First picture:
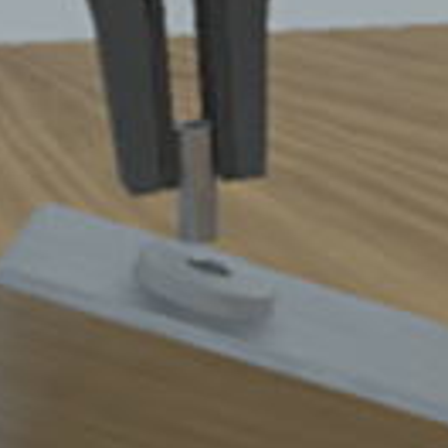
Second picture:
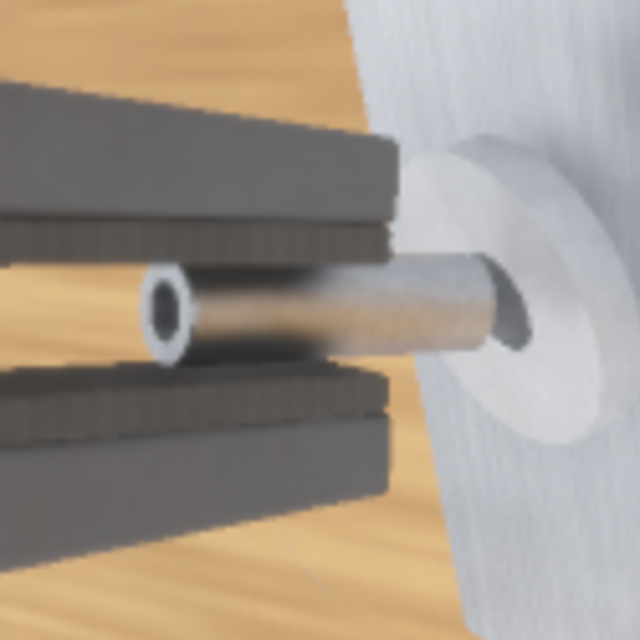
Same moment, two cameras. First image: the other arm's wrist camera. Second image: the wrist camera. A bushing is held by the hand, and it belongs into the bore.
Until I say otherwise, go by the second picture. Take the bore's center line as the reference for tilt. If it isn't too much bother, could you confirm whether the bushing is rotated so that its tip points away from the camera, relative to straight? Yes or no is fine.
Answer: Yes

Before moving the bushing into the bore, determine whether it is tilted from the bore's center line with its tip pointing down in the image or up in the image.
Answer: down

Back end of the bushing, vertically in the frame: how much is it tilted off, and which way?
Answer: 20°, up

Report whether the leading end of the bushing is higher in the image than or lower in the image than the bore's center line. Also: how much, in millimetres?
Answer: higher, 0.7 mm

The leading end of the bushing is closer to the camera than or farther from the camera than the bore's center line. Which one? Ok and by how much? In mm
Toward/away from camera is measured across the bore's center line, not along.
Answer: closer, 3.3 mm

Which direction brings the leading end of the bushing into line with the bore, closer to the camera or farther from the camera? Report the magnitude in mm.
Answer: farther, 3.3 mm
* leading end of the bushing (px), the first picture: [200, 237]
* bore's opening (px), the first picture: [209, 266]
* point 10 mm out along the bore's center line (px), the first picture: [229, 200]
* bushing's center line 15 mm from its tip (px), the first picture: [192, 136]
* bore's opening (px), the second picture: [493, 302]
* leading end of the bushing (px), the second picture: [466, 302]
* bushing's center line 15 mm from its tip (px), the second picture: [200, 309]
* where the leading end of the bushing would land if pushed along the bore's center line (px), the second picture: [511, 284]
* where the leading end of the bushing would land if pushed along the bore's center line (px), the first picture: [193, 257]
